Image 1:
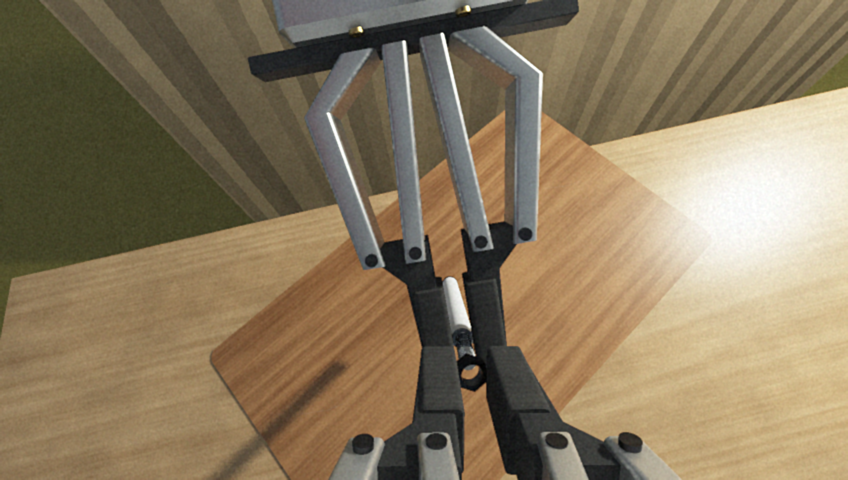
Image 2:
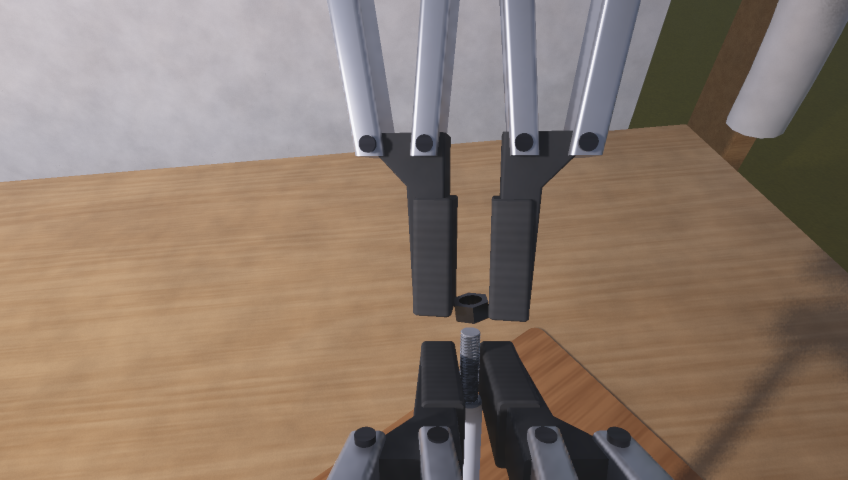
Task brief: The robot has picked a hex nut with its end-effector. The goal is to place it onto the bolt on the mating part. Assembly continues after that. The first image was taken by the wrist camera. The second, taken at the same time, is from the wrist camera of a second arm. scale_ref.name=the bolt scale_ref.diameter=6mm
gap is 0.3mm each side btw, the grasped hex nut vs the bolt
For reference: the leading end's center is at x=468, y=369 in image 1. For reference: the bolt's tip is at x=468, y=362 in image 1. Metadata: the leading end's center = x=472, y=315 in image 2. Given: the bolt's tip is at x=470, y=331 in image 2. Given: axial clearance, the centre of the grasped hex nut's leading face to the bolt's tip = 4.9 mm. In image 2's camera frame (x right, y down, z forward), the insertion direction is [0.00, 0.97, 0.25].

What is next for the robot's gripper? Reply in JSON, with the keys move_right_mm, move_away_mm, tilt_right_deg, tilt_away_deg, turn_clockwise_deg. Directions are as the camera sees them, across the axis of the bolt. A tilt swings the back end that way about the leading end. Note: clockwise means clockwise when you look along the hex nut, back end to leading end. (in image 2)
{"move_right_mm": -0.3, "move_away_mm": -0.1, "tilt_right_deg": 7, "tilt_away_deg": 1, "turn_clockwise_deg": 0}
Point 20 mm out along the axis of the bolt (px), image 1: x=474, y=390
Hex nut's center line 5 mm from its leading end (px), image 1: x=472, y=375
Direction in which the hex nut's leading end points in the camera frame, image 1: [-0.10, -0.08, 0.99]
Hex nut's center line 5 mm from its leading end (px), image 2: x=470, y=300
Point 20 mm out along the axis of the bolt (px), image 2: x=472, y=266
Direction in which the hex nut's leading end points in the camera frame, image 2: [0.13, 0.96, 0.25]
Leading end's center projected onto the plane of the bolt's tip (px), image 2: x=471, y=331
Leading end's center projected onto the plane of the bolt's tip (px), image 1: x=467, y=362

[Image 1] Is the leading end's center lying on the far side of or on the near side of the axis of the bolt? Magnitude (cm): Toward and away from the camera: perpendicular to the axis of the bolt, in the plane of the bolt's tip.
0.01 cm to the far side

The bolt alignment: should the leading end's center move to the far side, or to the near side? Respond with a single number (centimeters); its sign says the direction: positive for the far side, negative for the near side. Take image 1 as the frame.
-0.01
